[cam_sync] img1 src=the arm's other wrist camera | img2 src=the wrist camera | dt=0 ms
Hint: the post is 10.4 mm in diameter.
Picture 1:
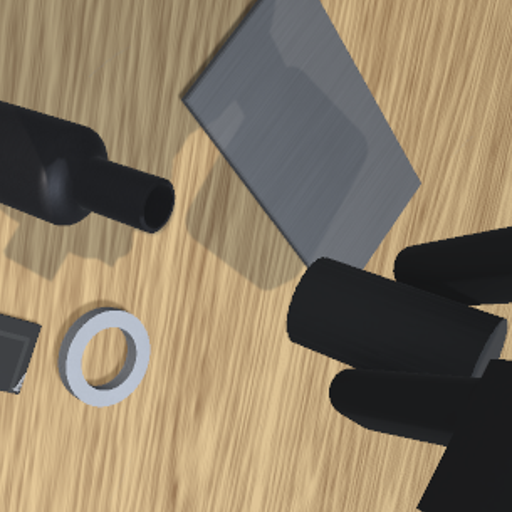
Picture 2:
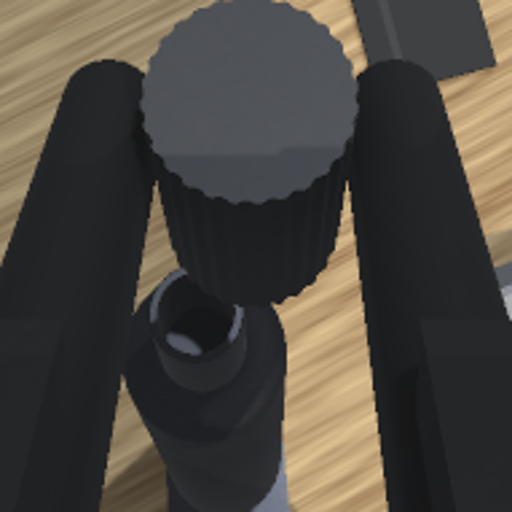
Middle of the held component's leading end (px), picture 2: (253, 219)
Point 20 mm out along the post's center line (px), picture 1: (249, 238)
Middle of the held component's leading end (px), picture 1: (310, 300)
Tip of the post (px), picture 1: (158, 206)
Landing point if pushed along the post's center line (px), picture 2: (256, 314)
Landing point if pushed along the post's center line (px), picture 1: (140, 236)
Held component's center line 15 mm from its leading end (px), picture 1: (397, 333)
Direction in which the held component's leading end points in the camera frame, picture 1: [-0.77, -0.36, 0.53]
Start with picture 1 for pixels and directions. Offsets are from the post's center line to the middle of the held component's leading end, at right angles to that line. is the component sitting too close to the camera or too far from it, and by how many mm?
too close to the camera, 2.2 mm
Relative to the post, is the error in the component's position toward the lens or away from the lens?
Toward the lens
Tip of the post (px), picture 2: (196, 312)
